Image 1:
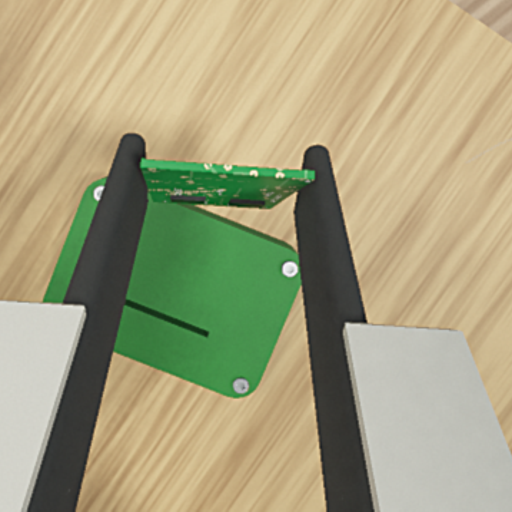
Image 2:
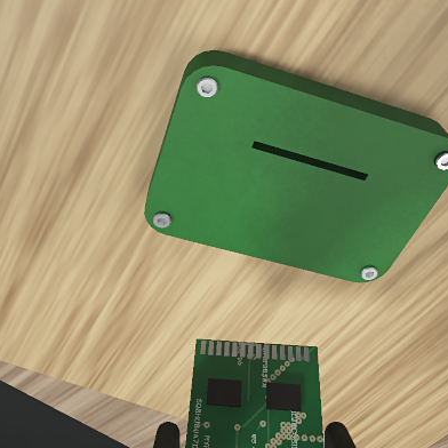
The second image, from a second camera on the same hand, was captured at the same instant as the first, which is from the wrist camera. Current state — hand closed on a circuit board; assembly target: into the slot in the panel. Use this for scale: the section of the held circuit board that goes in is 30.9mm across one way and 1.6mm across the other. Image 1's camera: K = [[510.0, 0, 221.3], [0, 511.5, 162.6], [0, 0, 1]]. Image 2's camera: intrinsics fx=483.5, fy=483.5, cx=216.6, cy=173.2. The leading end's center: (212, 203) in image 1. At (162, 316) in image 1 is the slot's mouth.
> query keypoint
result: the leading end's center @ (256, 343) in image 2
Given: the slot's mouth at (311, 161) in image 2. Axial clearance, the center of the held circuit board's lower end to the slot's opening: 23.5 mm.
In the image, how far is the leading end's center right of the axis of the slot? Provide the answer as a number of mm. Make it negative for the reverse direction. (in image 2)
-21.5

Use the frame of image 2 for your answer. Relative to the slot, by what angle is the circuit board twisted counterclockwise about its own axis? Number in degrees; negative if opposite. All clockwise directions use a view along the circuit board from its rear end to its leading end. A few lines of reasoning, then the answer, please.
Across its leading end, its midline runs from (196, 339) to (316, 347)
Matched to the slot, that would run from (198, 332) to (311, 354)
So it's rolled about 18° counterclockwise
Final answer: 18

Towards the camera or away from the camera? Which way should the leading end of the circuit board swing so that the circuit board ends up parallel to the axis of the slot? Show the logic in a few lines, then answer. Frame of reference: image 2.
If it were straight, the circuit board would be seen about 52° from end-on
It's seen about 68° from end-on
Its rear end leans 68 - 52 = 16° away from the camera, so its leading end points towards the camera
Final answer: away

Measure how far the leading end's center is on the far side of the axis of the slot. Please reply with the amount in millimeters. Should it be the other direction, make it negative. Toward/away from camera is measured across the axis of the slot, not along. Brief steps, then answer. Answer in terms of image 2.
Image 2: leading end at (256, 343), slot at (311, 161)
Image 1: leading end at (212, 203), slot at (162, 316)
Let g be the gap along the axis, d the offset away from image 2's camera, and s the offset to the right in image 2
s ≈ -21.5 mm
In image 2 it looks 40.5 mm out along the axis: 0.54 g + 0.83 d + 0.13 s = 40.5
In image 1 it looks -30.8 mm out along the axis: 0.37 g - 0.83 d + 0.41 s = -30.8
Solving: g = 23.4 mm, d = 36.9 mm
Final answer: 36.9
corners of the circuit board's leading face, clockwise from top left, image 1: (153, 196), (270, 203), (270, 209), (153, 202)
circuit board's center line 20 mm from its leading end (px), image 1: (218, 191)
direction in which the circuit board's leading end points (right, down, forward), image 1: [-0.08, 0.21, 0.97]
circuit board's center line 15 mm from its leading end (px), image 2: (255, 405)
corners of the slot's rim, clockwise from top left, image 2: (254, 140), (368, 174), (364, 180), (251, 147)
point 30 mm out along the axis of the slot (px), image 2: (335, 238)
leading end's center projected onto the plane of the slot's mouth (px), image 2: (250, 277)
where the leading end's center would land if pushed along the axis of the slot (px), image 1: (214, 191)
